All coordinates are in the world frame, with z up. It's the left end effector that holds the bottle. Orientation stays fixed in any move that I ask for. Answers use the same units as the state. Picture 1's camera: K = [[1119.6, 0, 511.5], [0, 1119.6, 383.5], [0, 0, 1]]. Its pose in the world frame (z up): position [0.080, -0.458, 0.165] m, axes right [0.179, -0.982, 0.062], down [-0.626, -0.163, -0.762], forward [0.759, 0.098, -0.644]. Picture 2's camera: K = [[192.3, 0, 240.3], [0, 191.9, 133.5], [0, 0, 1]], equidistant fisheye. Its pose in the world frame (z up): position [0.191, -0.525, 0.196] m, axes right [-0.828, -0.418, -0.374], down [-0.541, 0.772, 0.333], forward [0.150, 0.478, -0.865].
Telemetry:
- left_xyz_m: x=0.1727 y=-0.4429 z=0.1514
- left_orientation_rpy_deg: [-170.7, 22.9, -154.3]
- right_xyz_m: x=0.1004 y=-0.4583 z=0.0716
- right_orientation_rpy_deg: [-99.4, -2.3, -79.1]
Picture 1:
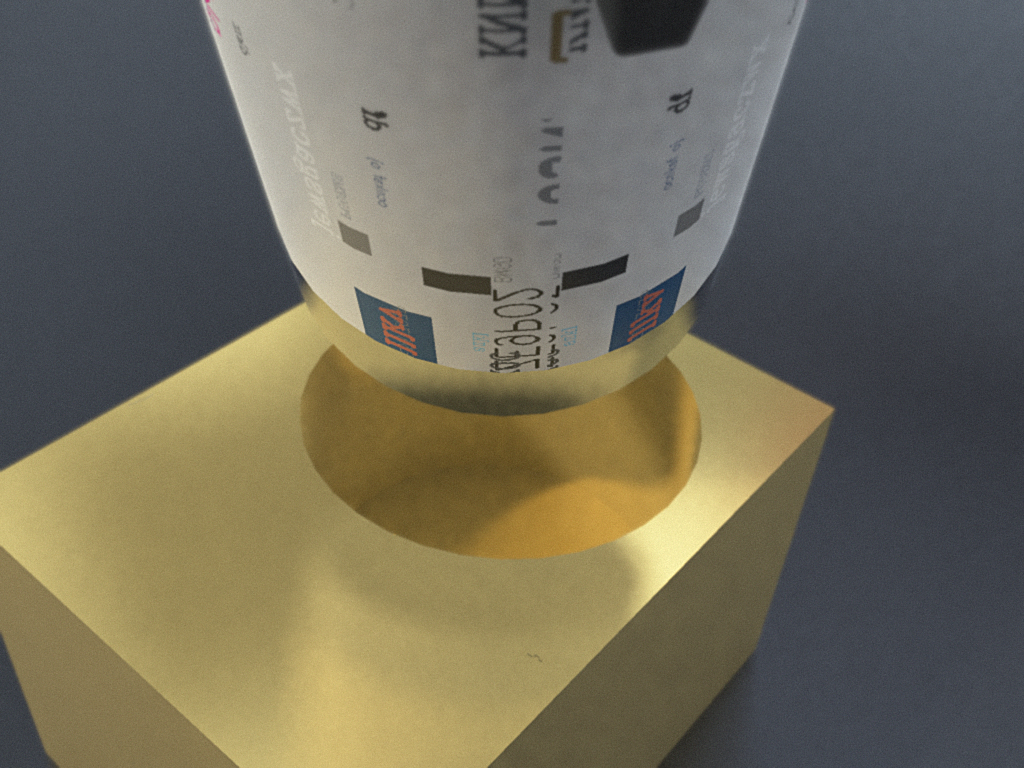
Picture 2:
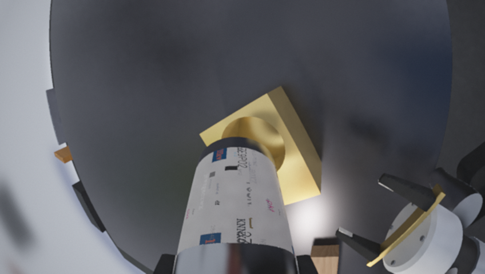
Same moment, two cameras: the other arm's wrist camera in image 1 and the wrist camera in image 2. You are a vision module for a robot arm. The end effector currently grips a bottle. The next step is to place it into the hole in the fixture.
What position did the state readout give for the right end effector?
x=0.1004 y=-0.4583 z=0.0716
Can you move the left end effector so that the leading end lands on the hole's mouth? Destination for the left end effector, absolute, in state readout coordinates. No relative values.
x=0.1722 y=-0.4442 z=0.1215
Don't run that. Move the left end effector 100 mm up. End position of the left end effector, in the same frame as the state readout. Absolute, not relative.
x=0.1727 y=-0.4429 z=0.2514
